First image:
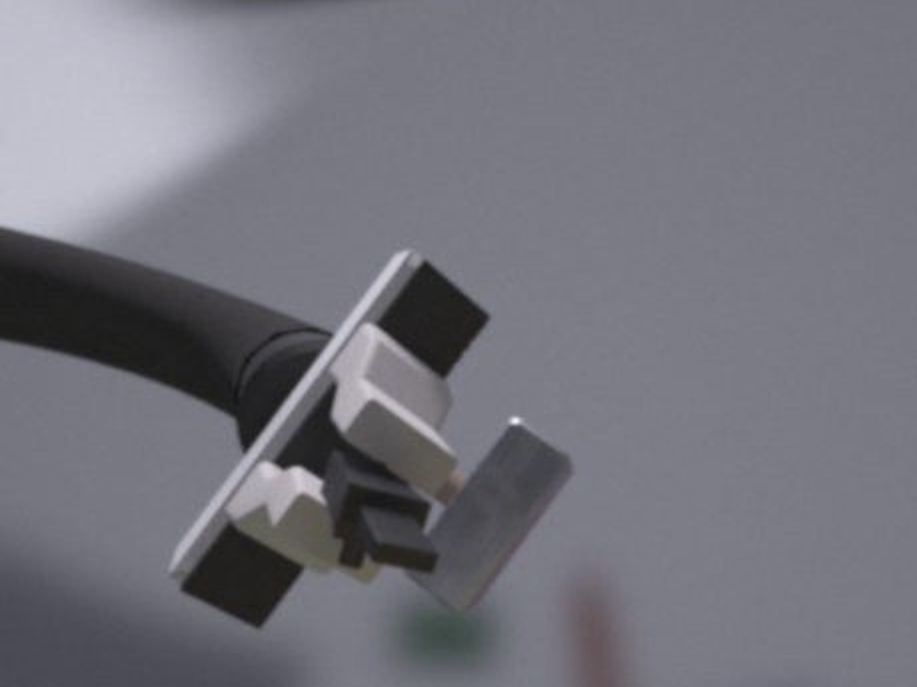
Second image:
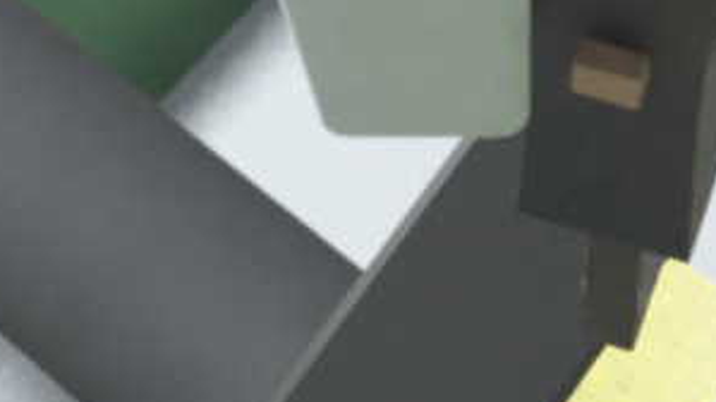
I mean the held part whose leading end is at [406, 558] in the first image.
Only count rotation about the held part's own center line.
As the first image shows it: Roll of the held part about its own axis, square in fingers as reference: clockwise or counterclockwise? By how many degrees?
19 degrees counterclockwise
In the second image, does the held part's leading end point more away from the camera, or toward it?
away
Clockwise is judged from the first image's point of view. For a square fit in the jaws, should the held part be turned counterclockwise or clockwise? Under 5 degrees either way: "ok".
clockwise
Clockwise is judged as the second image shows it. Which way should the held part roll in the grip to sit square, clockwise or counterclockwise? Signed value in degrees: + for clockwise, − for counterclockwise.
-19
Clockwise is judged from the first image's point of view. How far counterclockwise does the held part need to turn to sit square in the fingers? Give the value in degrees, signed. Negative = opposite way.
-19
